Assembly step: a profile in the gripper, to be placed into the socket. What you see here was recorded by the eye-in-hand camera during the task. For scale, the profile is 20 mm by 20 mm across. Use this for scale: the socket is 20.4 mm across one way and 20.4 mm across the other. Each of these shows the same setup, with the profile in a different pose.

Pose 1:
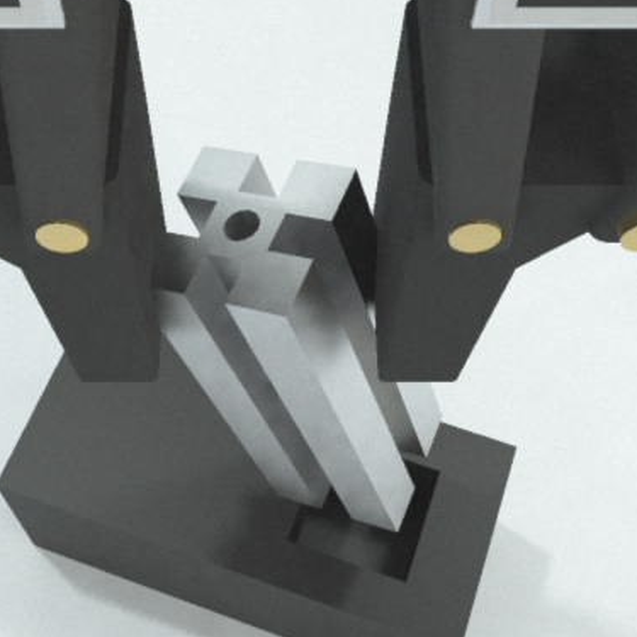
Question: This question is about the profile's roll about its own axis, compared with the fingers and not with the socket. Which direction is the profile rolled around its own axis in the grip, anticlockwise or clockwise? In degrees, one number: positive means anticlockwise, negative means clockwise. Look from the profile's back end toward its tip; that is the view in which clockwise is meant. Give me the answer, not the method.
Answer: -24.4

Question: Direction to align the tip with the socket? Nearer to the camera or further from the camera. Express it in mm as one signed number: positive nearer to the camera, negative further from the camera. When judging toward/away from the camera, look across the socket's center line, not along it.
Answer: 2

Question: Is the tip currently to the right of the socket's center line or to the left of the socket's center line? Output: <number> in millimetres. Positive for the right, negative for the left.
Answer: -2
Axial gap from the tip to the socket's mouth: 15 mm

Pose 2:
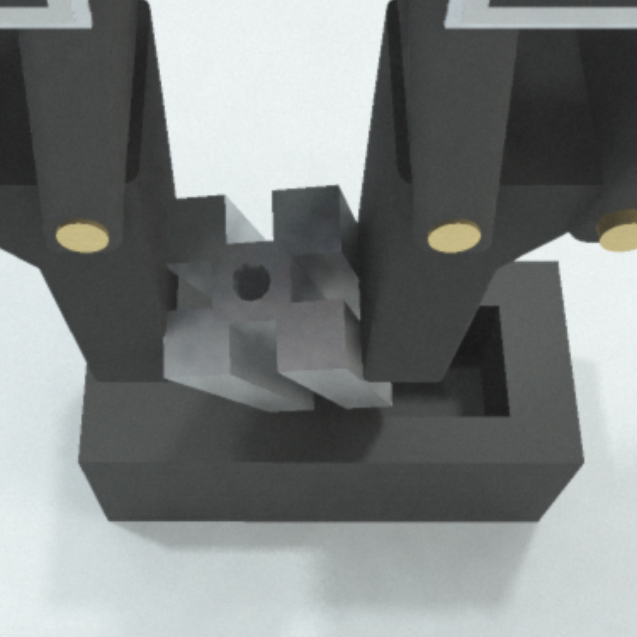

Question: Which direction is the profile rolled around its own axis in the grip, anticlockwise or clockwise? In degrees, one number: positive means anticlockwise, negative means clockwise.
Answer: 1.9

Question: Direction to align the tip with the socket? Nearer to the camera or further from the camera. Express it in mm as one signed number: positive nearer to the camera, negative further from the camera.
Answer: -5

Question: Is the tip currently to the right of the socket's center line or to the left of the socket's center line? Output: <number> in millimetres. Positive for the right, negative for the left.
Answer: -19
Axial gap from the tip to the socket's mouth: 5 mm

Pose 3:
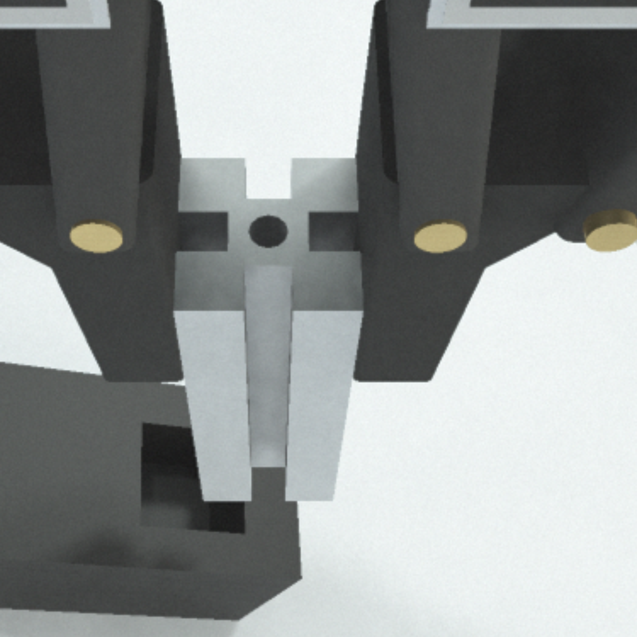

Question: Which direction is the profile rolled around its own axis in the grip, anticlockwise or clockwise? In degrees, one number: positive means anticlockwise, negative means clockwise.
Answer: 0.0

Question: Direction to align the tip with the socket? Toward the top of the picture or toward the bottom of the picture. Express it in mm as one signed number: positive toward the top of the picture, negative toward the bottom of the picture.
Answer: 7

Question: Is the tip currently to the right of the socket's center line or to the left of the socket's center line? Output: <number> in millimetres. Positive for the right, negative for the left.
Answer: 1
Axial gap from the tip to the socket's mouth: 36 mm

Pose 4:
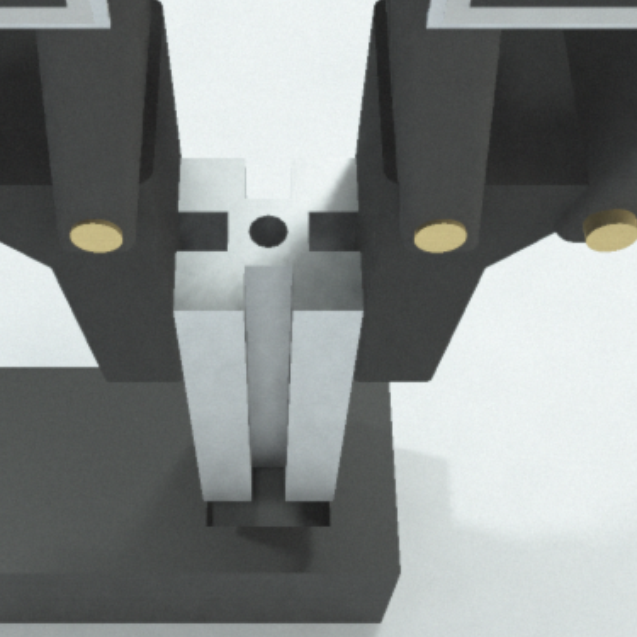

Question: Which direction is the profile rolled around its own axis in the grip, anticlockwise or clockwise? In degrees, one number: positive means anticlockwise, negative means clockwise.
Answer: 0.0

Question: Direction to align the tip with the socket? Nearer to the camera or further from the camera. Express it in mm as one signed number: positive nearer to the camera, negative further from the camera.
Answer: 0

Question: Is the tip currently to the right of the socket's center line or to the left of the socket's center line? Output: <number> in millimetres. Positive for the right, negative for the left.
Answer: 0
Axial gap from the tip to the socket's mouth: 12 mm

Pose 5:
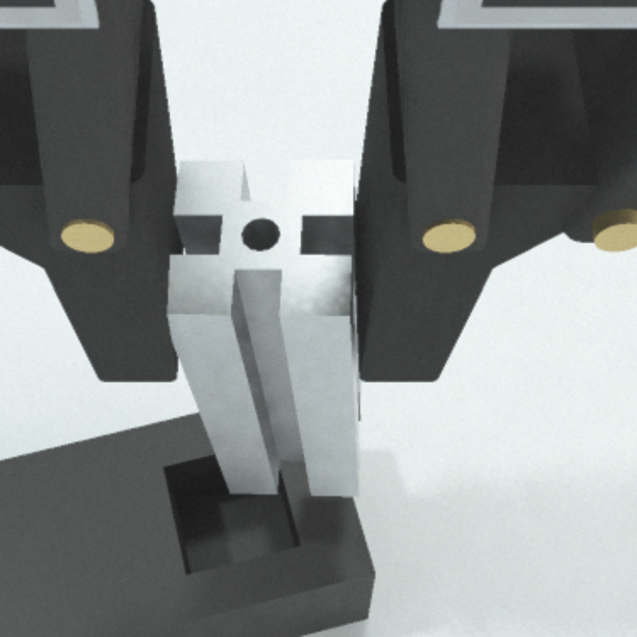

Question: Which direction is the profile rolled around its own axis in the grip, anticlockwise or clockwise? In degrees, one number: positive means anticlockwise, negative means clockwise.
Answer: -3.4

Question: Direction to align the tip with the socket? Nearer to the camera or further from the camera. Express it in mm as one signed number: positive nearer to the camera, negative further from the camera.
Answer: 2

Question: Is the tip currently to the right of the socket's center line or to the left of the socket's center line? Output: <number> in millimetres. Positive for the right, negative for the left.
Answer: 13
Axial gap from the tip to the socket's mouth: 22 mm

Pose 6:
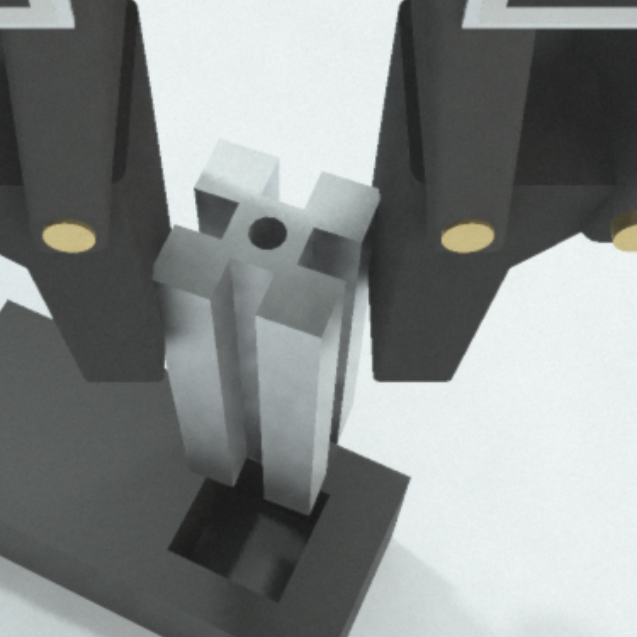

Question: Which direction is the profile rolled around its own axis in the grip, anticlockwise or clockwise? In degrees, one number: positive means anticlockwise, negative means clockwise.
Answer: -21.8

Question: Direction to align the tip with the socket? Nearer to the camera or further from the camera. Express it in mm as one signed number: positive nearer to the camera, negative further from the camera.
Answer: 9

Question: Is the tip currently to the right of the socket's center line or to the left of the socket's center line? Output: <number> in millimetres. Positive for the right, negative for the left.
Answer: 4
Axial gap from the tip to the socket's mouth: 15 mm

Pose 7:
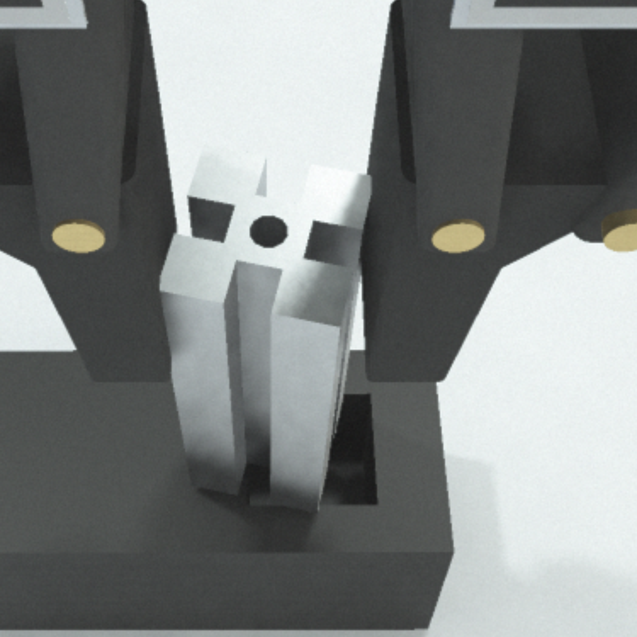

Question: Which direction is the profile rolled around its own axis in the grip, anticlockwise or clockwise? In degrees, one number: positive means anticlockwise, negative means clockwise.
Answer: -13.1

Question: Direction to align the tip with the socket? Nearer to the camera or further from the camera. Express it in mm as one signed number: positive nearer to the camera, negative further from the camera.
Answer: 0

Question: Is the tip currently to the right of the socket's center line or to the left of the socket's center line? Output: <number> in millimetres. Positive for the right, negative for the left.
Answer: -7
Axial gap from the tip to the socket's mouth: 2 mm

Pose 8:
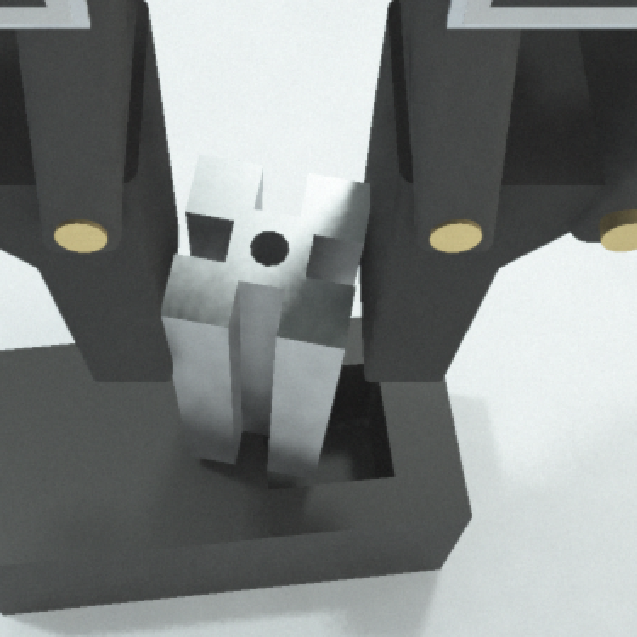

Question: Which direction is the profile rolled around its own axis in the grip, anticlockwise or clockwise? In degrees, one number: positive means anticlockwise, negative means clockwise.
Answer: -10.7

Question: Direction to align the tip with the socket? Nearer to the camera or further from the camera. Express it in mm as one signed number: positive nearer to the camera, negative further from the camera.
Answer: 0

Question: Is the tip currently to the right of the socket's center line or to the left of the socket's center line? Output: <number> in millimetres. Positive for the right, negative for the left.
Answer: -10
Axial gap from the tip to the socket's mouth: 4 mm
